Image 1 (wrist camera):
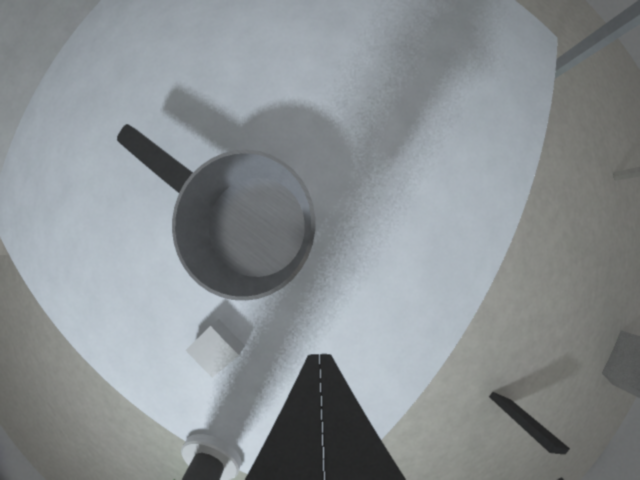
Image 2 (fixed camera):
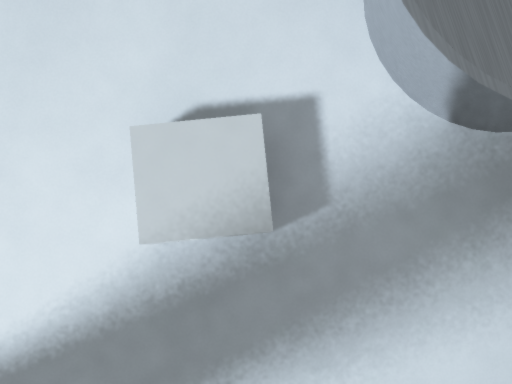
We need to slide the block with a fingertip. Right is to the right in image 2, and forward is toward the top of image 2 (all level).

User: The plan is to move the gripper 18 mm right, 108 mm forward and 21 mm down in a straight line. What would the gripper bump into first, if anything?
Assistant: Nothing
